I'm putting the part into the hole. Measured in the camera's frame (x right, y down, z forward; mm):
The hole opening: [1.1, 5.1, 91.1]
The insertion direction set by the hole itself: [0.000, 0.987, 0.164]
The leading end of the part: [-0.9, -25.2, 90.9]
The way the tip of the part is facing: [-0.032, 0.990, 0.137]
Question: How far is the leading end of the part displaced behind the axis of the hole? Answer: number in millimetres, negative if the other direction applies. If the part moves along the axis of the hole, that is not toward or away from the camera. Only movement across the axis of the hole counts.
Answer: 4.8
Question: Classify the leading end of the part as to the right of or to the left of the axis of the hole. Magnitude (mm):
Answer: left, 1.9 mm
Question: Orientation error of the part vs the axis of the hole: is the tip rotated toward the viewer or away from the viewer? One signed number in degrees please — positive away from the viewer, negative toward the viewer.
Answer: -2
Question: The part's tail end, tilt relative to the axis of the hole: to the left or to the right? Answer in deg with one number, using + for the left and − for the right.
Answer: -2
